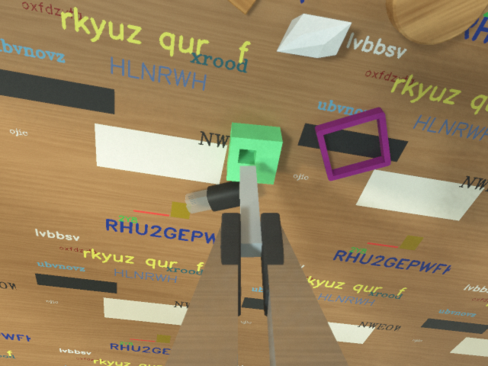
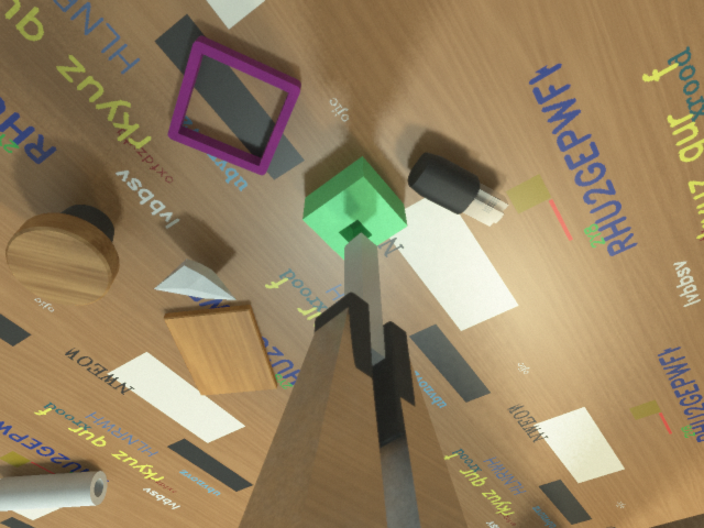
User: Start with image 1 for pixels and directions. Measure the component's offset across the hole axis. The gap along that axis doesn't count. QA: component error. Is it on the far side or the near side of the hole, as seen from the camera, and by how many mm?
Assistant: Far side, 2.7 mm

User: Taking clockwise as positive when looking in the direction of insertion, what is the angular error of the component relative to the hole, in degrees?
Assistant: -6.4°

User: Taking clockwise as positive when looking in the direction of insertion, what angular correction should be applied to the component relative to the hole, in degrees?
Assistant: 6.4°
